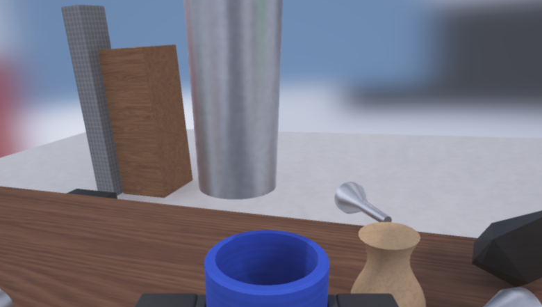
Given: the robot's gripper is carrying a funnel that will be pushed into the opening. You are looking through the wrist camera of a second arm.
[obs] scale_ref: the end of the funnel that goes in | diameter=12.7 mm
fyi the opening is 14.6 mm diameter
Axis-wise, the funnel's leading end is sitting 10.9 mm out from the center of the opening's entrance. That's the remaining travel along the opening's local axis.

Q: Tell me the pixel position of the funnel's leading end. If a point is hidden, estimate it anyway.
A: (237, 185)
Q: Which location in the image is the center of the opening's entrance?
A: (266, 256)
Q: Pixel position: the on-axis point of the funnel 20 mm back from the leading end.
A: (234, 25)
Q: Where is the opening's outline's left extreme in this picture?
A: (215, 257)
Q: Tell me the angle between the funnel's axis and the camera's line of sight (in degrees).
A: 70°
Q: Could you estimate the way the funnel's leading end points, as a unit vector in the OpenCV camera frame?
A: [0.00, 0.96, 0.29]
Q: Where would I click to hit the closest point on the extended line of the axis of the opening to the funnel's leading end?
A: (266, 183)
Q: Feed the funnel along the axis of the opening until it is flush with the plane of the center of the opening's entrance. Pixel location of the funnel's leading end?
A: (239, 258)
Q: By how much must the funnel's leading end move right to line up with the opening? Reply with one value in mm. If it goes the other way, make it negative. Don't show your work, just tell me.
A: 3.9
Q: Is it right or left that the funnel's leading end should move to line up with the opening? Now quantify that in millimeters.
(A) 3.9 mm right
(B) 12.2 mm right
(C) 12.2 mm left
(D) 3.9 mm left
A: A
